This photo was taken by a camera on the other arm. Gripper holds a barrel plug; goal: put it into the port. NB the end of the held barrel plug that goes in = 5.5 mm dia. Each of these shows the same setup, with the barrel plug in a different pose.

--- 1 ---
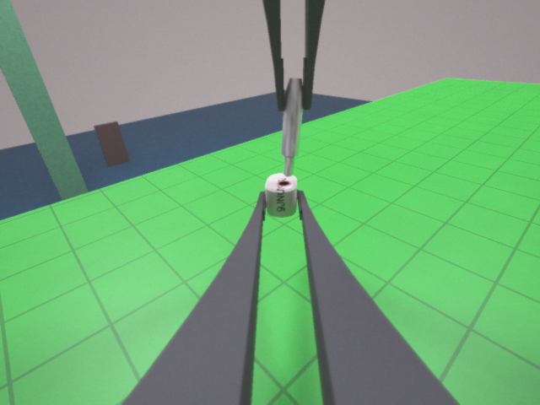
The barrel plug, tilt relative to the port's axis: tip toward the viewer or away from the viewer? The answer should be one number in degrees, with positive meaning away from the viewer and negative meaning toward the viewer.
-10
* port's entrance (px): x=283, y=183
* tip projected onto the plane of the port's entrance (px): x=288, y=181

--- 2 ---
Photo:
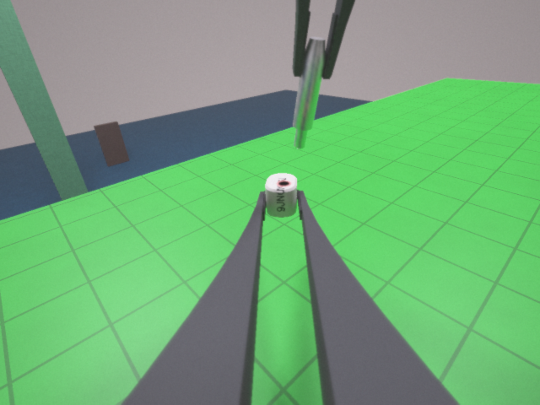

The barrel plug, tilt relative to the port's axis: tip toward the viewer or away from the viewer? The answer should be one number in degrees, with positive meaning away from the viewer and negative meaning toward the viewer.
+9
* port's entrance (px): x=283, y=183
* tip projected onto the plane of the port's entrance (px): x=298, y=183

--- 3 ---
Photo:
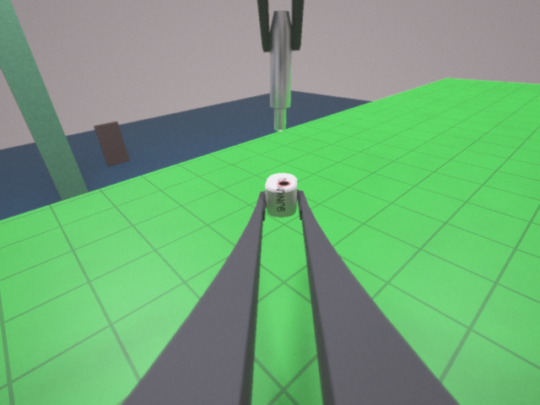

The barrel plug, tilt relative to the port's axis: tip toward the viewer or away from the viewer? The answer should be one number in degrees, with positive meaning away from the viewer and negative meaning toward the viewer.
0
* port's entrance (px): x=283, y=183
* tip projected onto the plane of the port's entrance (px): x=281, y=183
